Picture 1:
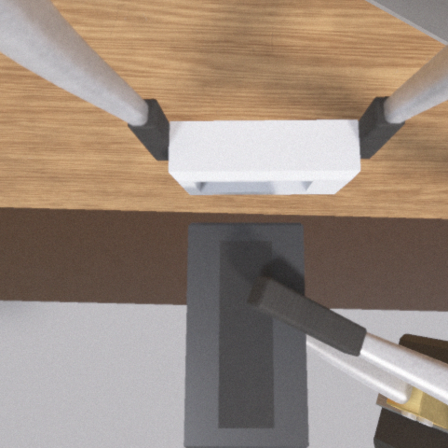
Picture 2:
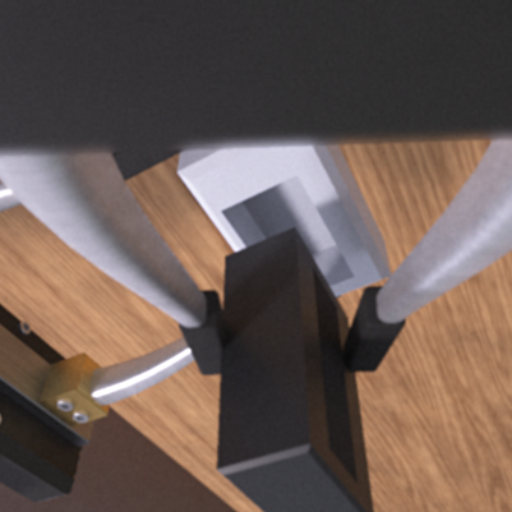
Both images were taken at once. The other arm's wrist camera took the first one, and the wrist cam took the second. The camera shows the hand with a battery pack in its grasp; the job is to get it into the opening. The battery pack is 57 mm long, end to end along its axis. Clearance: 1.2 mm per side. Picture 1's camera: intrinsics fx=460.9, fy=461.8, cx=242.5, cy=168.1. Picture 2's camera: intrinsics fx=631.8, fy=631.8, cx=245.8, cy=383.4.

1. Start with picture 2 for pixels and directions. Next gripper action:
Move the battery pack 3 mm toward the viewer. Then push it straight in.

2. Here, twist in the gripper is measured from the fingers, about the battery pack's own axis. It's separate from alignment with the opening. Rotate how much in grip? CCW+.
-26°
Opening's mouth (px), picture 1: (253, 187)
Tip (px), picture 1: (245, 224)
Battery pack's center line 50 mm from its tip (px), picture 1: (246, 409)
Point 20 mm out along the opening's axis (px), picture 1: (253, 254)
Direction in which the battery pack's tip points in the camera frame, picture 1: [0.00, -0.98, 0.19]
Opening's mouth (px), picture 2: (290, 245)
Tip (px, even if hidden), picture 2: (289, 286)
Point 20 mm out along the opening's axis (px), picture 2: (293, 303)
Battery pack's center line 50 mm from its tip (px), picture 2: (299, 469)
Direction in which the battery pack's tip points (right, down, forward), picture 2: [0.01, -0.78, 0.62]
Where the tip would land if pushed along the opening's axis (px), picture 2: (288, 254)
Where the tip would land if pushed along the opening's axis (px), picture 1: (245, 186)
